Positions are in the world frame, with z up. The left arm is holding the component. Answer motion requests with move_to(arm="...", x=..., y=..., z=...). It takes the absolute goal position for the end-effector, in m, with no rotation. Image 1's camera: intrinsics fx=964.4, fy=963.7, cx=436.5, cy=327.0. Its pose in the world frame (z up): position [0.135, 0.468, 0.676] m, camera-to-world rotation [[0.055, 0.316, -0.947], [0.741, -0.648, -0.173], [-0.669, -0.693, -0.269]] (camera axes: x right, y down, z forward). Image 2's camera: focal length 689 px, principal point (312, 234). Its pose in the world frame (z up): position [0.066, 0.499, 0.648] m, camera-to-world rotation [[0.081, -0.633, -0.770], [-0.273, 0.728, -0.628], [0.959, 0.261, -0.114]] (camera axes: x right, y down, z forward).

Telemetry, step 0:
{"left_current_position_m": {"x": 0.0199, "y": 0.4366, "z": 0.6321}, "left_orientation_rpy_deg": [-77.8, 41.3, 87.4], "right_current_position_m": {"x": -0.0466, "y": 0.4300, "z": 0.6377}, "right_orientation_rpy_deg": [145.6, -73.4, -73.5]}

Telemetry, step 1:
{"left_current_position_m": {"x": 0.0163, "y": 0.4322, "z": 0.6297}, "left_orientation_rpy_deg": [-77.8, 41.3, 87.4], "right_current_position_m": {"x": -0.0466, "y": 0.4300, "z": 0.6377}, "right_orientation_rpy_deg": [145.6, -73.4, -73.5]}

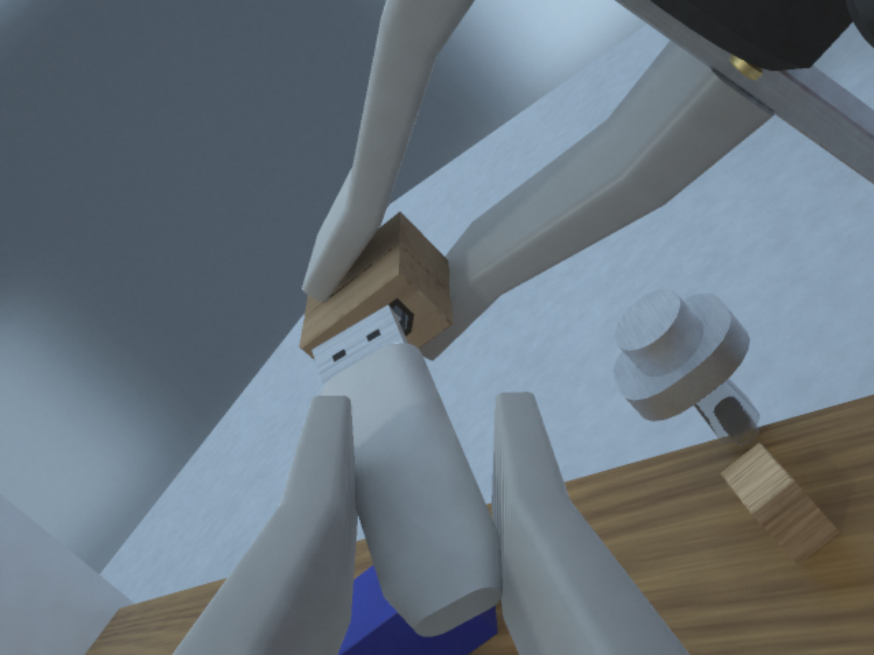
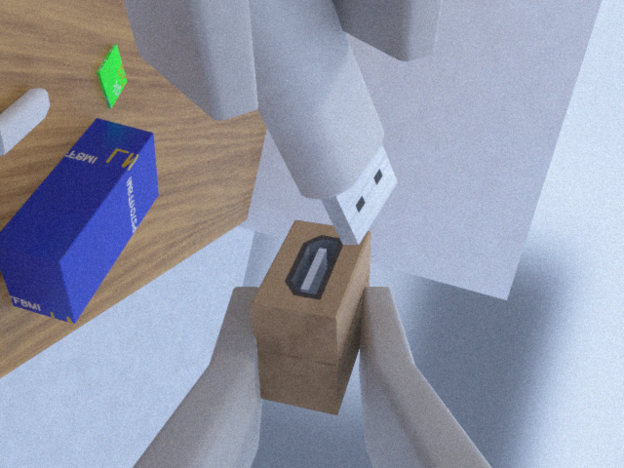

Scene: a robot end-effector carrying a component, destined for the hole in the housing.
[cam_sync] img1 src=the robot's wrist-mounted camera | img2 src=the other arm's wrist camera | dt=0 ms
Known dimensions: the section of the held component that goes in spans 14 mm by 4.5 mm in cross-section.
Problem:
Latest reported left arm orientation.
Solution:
[-77.8, 41.3, 87.4]
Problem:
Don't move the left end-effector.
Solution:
move_to(arm="left", x=0.0163, y=0.4322, z=0.6297)
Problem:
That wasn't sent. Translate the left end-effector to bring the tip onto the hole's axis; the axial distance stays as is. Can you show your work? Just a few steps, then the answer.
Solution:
Now at {"x": 0.0163, "y": 0.4322, "z": 0.6297}
Move by {"x": -0.0028, "y": -0.0058, "z": -0.0098}
x: 0.0163 - 0.0028 = 0.0135
y: 0.4322 - 0.0058 = 0.4264
z: 0.6297 - 0.0098 = 0.6199
=> move_to(arm="left", x=0.0135, y=0.4264, z=0.6199)
